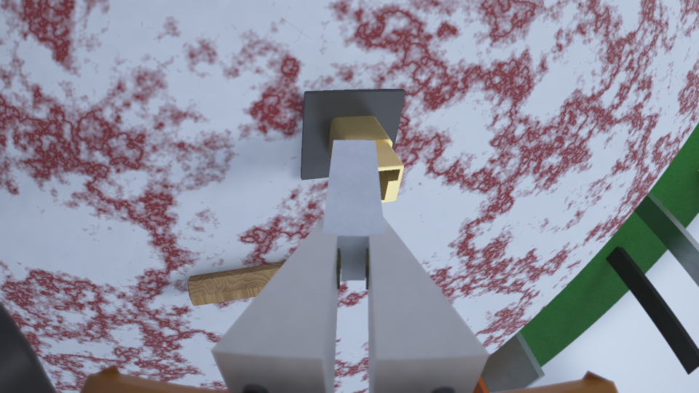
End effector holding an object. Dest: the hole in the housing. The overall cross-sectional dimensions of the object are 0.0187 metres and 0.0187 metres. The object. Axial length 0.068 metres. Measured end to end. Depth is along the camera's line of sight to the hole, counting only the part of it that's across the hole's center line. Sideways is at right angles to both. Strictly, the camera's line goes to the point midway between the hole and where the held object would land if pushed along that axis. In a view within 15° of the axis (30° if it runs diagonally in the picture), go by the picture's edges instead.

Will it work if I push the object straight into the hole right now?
Not yet. Tilt the object's back end 11.9 deg right and 15.8 deg away from the camera, pivoting on its tip. Turn it 5.3 deg clockwise, as seen from its back end. Shift the object 4 mm right and 35 mm away from the camera. Then slide it straight in.
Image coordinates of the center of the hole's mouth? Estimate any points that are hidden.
[378, 186]
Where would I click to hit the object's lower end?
[354, 158]
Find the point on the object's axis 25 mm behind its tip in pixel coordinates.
[354, 187]
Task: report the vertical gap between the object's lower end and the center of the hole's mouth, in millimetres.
11
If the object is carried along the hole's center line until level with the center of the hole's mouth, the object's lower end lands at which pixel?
[347, 145]
